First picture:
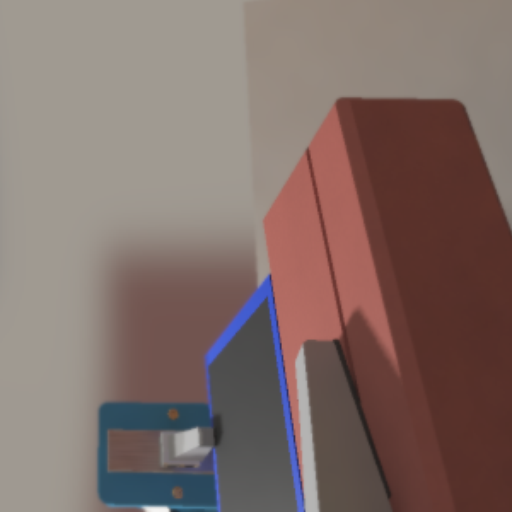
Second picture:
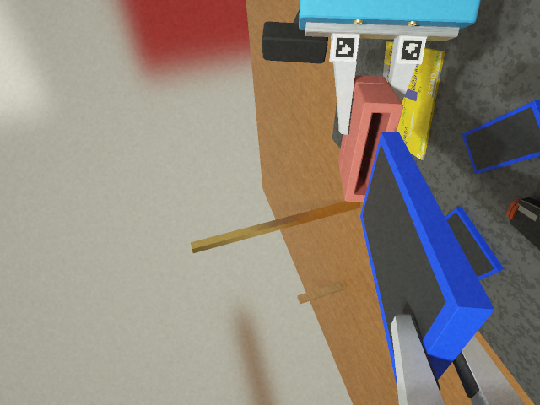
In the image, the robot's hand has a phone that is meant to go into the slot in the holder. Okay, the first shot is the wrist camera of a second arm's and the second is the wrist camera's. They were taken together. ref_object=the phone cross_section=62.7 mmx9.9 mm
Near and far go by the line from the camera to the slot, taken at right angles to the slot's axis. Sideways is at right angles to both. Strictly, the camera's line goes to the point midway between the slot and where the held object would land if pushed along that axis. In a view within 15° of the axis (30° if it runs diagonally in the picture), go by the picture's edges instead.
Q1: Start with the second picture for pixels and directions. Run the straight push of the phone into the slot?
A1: Yes. It's lined up and straight, so guide it straight in.
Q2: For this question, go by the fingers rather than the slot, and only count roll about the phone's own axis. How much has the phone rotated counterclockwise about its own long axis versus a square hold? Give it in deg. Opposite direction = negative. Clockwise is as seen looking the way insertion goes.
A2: 0
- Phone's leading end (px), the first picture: (305, 392)
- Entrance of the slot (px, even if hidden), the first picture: (337, 373)
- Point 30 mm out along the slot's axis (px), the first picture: (299, 395)
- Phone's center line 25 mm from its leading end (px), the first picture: (280, 406)
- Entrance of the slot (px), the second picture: (370, 158)
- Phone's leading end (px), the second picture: (377, 178)
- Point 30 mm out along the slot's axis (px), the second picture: (379, 183)
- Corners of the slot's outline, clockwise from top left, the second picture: (372, 113), (390, 114), (369, 196), (354, 195)
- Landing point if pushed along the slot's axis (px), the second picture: (371, 158)
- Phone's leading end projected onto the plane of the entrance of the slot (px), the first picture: (337, 374)
